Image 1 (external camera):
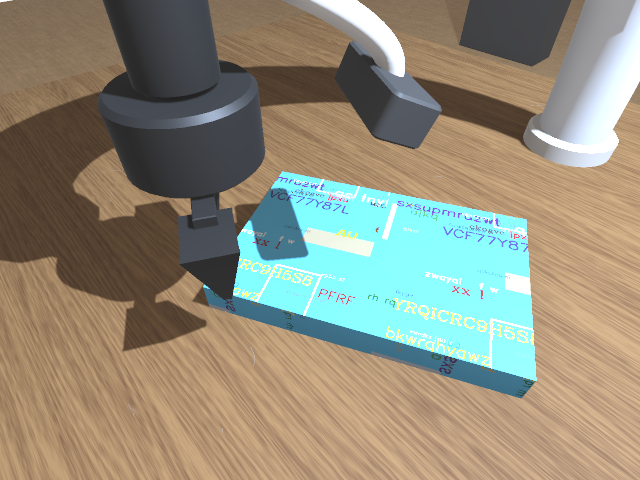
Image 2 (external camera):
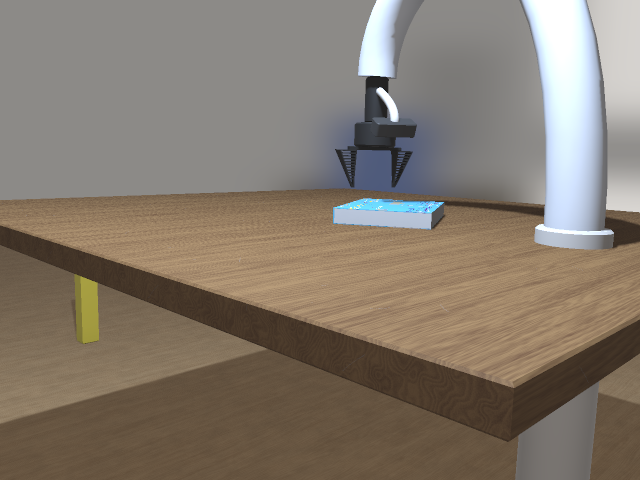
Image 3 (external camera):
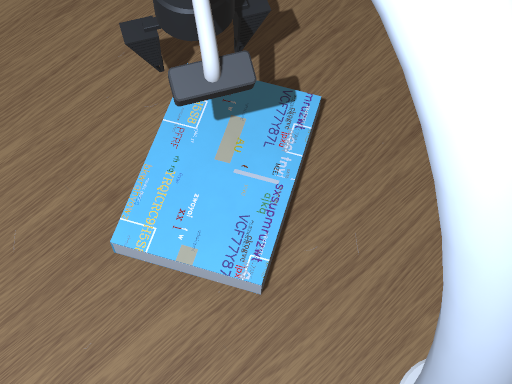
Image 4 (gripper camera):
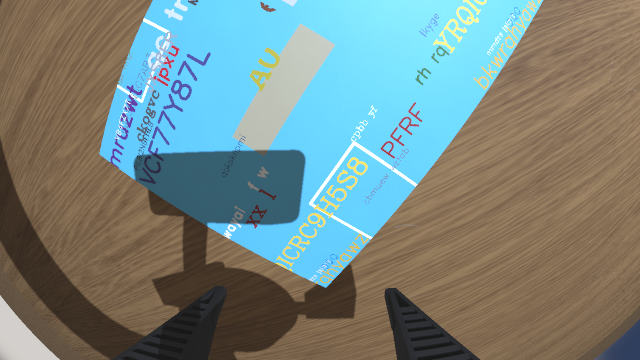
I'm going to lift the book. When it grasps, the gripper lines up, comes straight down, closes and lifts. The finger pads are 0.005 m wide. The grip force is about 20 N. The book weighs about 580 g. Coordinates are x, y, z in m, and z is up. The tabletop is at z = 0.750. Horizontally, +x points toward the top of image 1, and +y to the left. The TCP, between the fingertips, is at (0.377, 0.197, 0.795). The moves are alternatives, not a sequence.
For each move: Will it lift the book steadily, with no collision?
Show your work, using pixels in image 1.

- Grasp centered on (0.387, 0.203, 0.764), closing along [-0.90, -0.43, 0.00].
Open fingertips: (210, 238) and (237, 306)
Their height above the table: 0.014 m
Way in: a finger hits the book at (239, 297).
Answer: No.

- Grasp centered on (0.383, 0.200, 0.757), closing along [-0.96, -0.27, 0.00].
Open fingertips: (223, 244) and (234, 318)
Their height above the table: 0.007 m
Way in: clear.
The fingers overlap it by 0.016 m from their tips.
They meet a corner or a slope.
That's too steep for friction to hold.
Answer: No.
